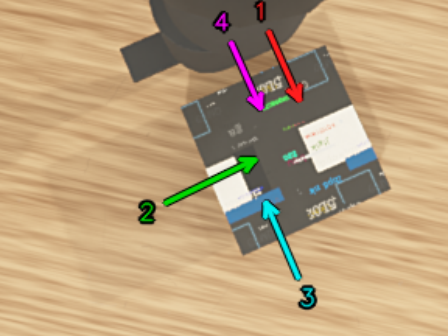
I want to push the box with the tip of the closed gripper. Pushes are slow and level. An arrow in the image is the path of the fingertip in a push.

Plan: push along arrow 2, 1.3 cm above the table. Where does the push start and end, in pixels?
From (165, 202) to (254, 159)

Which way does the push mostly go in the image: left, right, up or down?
right

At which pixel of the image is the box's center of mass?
(280, 148)

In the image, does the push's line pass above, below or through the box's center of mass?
Through it

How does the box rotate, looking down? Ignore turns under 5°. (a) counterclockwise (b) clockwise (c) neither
c
